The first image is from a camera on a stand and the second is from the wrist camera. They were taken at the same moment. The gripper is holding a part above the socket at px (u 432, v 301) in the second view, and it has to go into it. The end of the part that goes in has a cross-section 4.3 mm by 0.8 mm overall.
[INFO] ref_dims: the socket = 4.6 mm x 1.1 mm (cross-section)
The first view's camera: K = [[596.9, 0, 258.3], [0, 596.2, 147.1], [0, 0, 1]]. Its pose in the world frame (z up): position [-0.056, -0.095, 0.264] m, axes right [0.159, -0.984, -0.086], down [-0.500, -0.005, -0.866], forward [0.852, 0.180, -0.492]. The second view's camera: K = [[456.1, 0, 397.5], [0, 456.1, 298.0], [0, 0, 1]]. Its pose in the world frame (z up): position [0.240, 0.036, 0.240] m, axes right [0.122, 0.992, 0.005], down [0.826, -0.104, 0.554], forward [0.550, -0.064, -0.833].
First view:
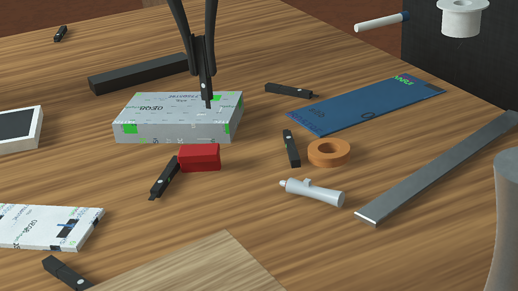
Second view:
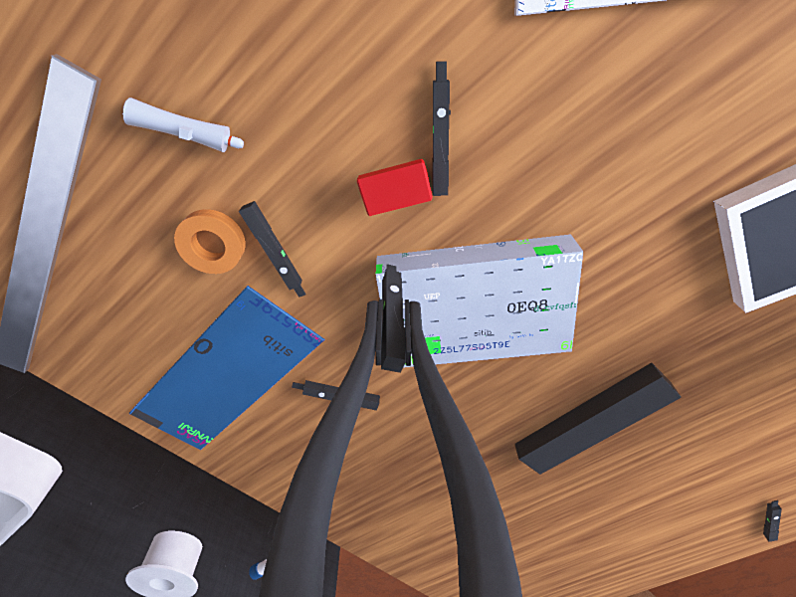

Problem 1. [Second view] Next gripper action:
Swing the part's tail end 7.4 degrees to the near side, pivoting on its tip. Roll it 24.4 degrees counterclockwise, as seen from its tail end. Shift the part 17.6 mm right and 33.3 mm to the far side. Then push it straight in.
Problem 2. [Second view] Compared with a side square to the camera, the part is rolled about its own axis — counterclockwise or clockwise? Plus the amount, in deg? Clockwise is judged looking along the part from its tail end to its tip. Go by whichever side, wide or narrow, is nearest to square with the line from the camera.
Unclear from this view: probably between 47.0 degrees clockwise and 14.0 degrees clockwise. A closer look or another angle would help.
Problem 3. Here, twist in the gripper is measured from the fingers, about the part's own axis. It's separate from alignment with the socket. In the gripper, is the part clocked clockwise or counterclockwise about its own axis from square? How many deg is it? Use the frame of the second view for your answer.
Can't tell exactly from this view: probably between 33.0 degrees clockwise and 0.0 degrees. I'd look again from closer, or from another side.
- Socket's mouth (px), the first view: x=202, y=112
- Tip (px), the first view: x=208, y=108
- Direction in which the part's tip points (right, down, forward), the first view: [0.07, 0.92, 0.38]
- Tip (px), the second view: x=391, y=265
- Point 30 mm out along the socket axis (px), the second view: x=437, y=338
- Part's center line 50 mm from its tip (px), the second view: x=393, y=354
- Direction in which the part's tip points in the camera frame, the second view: [-0.02, -0.66, 0.76]
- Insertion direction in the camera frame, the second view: [0.00, -0.55, 0.83]
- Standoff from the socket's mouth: 20.6 mm
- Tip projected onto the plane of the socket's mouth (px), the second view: x=391, y=243
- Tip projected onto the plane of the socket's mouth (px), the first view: x=211, y=132
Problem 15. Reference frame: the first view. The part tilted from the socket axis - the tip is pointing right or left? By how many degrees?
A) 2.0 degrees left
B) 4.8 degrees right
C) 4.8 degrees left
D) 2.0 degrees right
A
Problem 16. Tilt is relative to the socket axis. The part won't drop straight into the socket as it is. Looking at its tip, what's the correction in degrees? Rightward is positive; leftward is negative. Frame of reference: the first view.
+2.0°
